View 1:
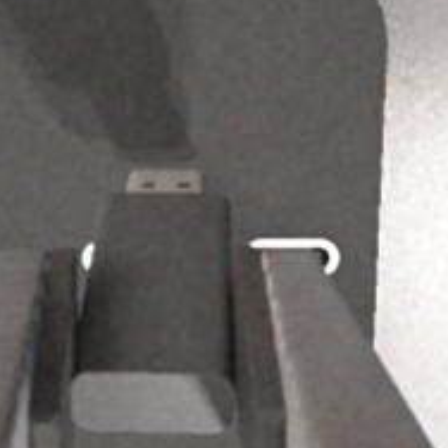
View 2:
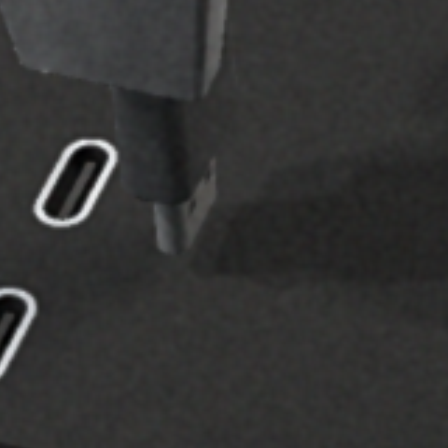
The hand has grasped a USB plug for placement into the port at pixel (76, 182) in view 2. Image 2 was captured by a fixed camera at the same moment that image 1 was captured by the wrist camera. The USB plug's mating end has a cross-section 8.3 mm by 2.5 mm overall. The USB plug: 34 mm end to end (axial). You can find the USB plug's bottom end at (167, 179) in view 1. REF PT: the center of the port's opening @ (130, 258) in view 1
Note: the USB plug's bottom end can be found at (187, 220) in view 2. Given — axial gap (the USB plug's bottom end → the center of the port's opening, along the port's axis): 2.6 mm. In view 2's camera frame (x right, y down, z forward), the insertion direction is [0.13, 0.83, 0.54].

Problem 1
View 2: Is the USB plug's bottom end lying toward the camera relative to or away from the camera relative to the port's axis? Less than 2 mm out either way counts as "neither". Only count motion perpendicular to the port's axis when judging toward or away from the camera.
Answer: toward
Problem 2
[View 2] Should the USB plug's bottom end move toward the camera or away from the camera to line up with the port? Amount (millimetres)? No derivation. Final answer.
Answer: away, 8 mm
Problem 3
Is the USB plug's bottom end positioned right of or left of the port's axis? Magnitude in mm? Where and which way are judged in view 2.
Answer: right, 8 mm
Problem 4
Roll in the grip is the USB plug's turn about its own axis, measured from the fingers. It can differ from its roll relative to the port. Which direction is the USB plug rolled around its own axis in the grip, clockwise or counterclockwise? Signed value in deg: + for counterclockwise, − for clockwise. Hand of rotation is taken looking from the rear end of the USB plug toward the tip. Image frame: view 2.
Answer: 0
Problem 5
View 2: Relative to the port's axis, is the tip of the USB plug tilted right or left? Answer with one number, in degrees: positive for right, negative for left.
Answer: 0
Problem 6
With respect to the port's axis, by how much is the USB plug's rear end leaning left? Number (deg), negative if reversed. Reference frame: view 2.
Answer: 0
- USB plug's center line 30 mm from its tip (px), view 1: (154, 366)
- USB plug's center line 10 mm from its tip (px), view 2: (178, 118)
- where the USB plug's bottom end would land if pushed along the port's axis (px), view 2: (189, 246)
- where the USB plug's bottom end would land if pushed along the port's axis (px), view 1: (167, 167)
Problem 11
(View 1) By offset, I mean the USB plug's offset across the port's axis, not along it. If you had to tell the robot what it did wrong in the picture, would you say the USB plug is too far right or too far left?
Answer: I'd say it's too far right.
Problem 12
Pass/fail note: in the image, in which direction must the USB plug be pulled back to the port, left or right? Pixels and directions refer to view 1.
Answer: Left
